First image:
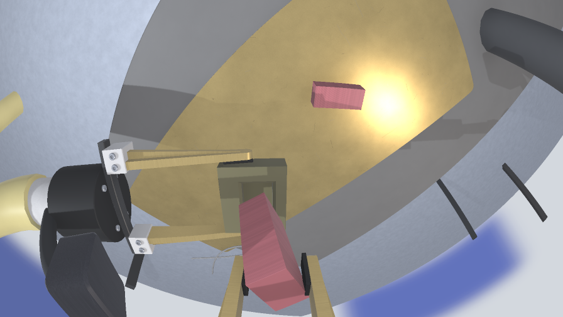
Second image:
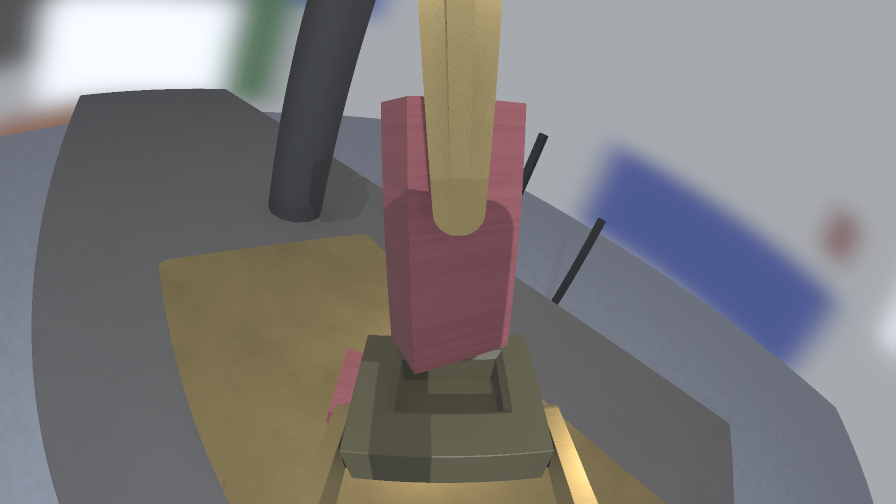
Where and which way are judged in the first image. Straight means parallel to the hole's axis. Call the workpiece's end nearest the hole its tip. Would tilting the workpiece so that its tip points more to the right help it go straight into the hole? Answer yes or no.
yes
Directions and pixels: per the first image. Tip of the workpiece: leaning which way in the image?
Left
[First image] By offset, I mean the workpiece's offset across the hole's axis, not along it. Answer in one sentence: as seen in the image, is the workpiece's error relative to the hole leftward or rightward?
Its error is rightward.
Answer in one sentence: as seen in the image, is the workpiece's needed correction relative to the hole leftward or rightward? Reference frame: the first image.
Its needed correction is leftward.
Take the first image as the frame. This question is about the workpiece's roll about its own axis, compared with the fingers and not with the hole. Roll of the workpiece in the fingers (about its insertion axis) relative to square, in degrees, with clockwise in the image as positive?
-26°
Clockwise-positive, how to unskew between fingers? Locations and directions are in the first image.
+26°
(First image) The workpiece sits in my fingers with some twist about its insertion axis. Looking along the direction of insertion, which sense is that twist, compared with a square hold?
Counterclockwise
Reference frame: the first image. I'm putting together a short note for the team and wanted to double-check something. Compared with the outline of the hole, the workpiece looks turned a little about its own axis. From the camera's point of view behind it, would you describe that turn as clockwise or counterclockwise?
Counterclockwise
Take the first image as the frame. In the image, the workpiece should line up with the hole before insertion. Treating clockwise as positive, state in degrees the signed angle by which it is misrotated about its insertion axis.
-26°
